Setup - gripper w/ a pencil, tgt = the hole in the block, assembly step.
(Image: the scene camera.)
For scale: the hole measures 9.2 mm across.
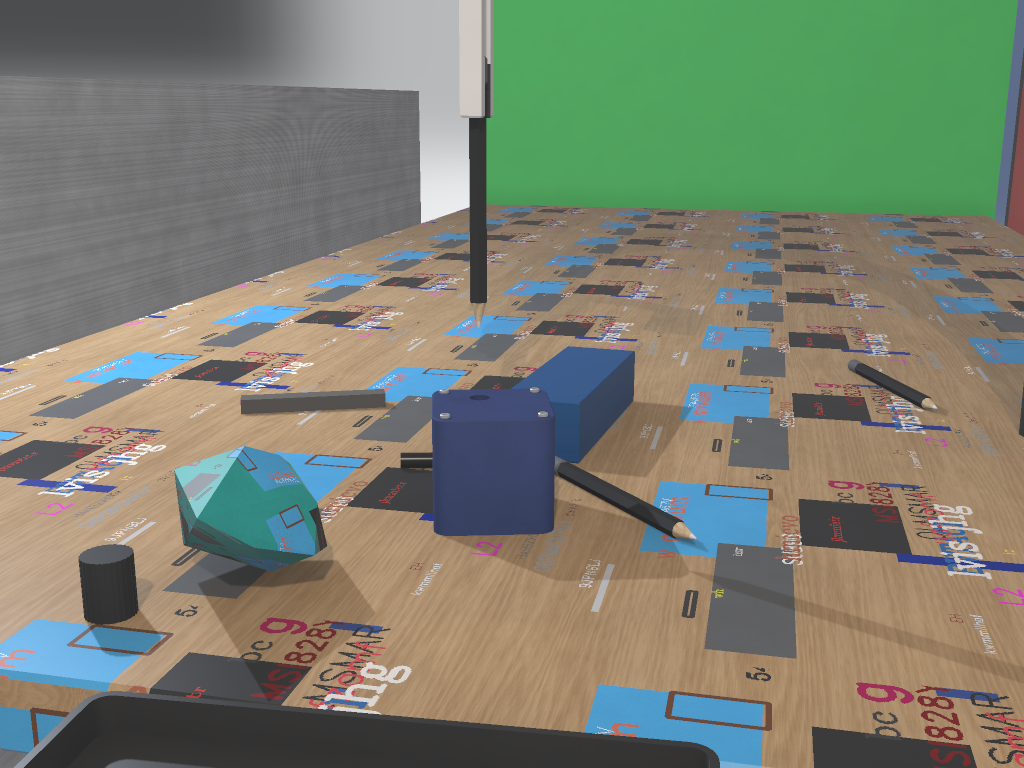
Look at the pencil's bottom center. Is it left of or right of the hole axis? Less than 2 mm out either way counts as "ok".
ok
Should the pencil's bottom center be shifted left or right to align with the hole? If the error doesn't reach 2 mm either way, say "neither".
neither
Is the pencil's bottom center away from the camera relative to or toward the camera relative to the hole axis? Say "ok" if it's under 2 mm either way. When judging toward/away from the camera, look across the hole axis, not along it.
ok
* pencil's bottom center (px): (478, 327)
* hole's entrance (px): (479, 397)
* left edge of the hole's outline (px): (469, 397)
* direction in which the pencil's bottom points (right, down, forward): [0.00, 0.97, 0.25]
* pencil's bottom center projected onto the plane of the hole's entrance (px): (478, 397)
